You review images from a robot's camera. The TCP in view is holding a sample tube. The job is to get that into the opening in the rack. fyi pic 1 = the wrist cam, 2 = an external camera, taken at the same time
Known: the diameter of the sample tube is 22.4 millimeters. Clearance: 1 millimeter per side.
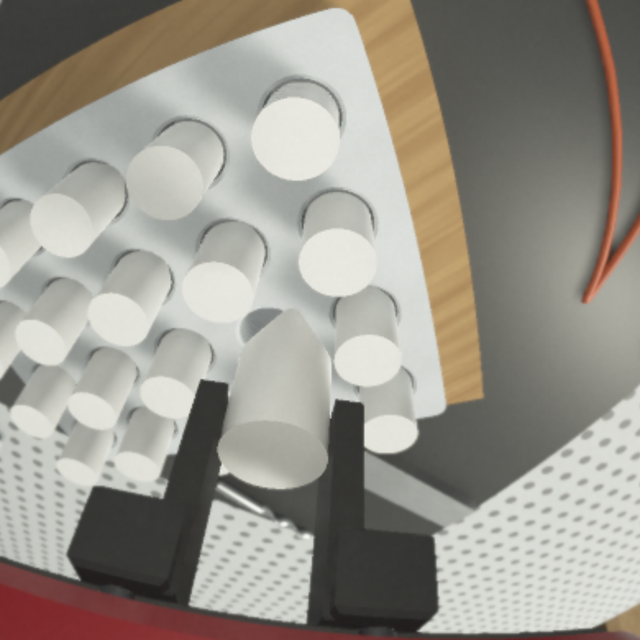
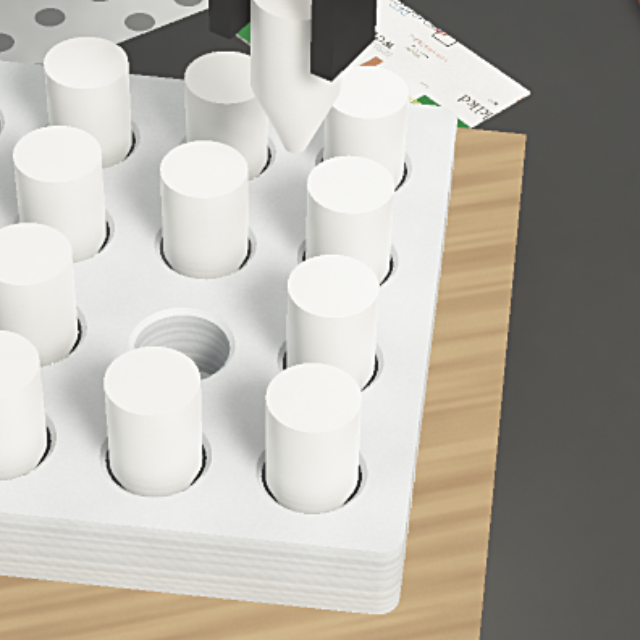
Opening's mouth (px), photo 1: (269, 335)
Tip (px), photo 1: (291, 316)
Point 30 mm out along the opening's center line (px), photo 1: (259, 388)
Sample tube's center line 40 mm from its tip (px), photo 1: (276, 428)
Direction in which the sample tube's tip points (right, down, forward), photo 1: [0.13, -0.66, 0.74]
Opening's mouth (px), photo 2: (181, 344)
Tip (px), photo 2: (294, 145)
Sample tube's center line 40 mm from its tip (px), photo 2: (297, 17)
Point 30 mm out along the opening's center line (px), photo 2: (179, 259)
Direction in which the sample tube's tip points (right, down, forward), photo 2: [-0.07, 0.68, 0.73]
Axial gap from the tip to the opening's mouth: 41.2 mm
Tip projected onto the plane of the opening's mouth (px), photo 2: (292, 264)
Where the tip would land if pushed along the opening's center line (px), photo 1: (301, 246)
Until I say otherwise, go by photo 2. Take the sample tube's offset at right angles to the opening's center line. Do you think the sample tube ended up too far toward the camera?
No
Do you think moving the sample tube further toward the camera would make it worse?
No
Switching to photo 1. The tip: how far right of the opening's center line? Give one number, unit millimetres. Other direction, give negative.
5.9
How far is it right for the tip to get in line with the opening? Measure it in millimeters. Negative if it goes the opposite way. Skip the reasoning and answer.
-5.9
